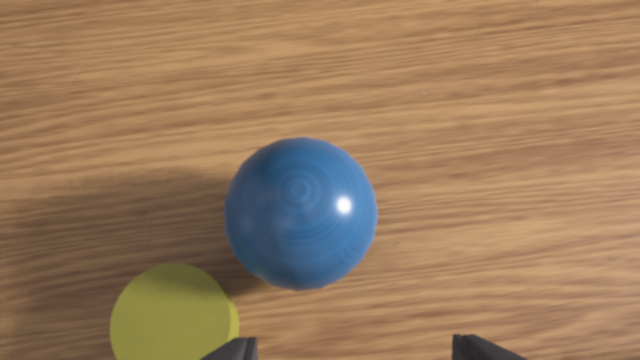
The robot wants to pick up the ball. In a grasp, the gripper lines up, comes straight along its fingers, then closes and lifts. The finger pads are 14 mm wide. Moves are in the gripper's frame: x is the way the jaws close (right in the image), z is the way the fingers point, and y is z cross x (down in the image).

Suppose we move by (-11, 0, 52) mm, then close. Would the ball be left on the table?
Yes

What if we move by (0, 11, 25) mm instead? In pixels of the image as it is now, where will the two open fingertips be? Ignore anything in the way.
(266, 351) and (432, 349)
